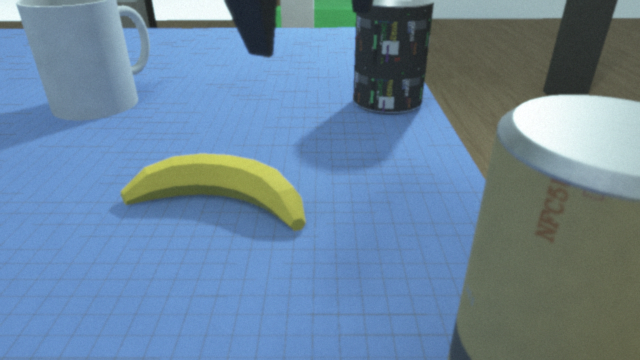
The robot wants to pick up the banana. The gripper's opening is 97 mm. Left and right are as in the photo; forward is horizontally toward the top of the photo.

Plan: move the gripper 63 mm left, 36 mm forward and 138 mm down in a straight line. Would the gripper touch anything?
Yes
